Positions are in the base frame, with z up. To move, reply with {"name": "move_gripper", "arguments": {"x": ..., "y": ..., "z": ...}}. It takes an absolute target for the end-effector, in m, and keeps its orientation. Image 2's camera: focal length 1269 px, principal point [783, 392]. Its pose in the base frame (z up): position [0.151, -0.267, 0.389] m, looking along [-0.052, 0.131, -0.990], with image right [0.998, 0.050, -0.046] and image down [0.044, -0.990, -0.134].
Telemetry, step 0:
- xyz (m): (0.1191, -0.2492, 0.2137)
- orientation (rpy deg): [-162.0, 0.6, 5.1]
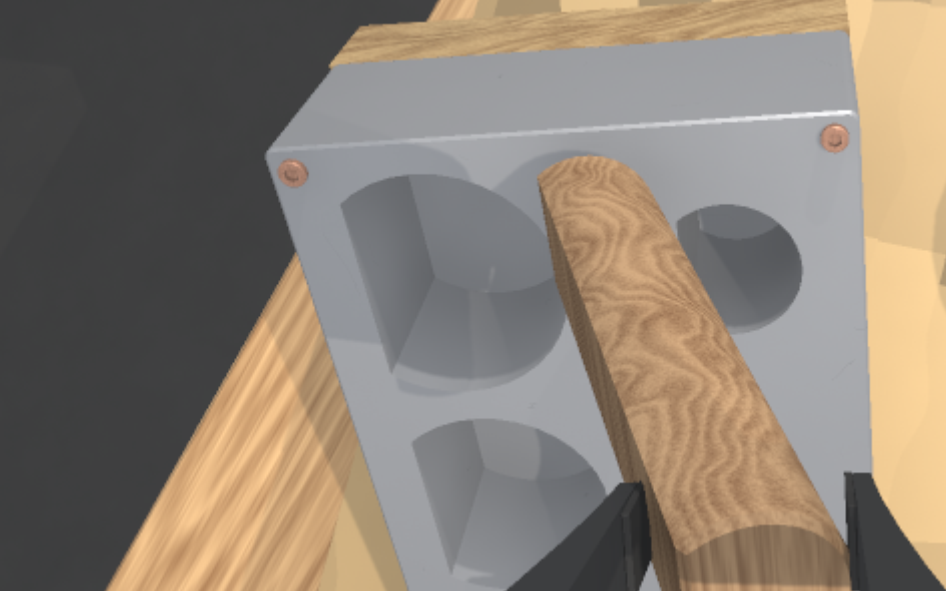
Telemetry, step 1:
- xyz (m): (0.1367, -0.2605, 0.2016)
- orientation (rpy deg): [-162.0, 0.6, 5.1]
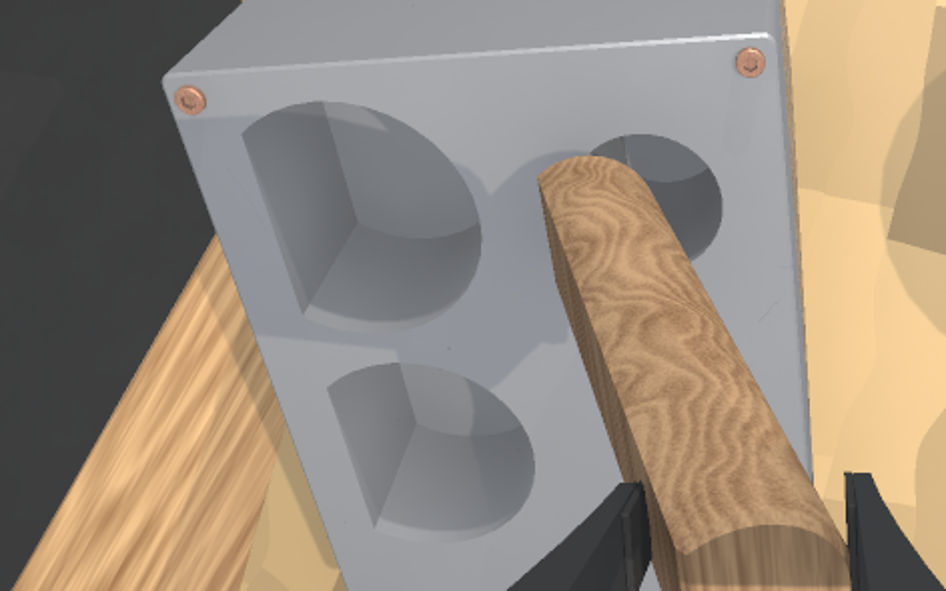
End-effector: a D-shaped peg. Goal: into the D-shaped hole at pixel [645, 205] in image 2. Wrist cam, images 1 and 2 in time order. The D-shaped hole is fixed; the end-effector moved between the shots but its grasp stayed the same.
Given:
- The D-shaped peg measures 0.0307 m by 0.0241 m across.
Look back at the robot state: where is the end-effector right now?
(0.1367, -0.2605, 0.2016)

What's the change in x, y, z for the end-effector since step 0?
(0.0176, -0.0113, -0.0121)

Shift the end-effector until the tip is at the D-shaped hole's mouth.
{"name": "move_gripper", "arguments": {"x": 0.1484, "y": -0.2550, "z": 0.1961}}

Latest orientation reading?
[-162.0, 0.6, 5.1]

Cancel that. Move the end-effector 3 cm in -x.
{"name": "move_gripper", "arguments": {"x": 0.1067, "y": -0.2605, "z": 0.2016}}
